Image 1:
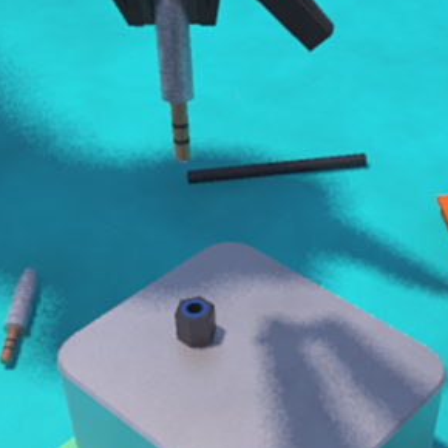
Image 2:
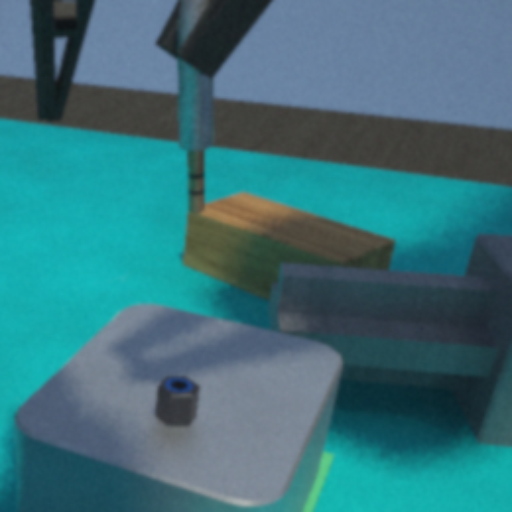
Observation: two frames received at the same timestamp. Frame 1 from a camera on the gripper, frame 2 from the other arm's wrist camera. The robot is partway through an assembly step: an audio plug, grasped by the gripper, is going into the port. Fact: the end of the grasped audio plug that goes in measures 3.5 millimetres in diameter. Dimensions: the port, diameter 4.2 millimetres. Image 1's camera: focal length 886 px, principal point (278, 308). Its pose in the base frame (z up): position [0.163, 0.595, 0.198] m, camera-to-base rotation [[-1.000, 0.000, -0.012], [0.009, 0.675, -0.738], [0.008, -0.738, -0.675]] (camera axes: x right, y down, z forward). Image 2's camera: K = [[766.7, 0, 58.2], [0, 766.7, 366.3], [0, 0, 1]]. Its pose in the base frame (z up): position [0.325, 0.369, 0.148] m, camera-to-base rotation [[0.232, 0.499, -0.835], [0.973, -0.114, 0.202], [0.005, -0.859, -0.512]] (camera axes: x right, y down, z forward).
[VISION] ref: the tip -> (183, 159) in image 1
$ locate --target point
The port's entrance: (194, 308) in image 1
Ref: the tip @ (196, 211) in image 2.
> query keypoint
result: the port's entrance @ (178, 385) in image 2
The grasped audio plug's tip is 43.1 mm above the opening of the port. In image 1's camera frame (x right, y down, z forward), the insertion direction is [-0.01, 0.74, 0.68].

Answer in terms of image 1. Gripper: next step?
Tilt the audio plug's upper end 6.9 deg nearer to the camera, pivoting on its tip. Then push it straight in.
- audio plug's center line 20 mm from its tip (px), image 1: (175, 68)
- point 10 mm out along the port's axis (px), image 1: (192, 277)
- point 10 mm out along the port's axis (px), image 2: (182, 348)
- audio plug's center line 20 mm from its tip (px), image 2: (195, 115)
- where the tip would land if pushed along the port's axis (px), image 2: (179, 385)
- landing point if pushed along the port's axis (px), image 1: (194, 308)
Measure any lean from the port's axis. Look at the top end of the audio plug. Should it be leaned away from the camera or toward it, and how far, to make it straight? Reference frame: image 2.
Away from the camera, 3.8 degrees
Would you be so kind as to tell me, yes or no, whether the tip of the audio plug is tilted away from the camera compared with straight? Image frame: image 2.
Yes
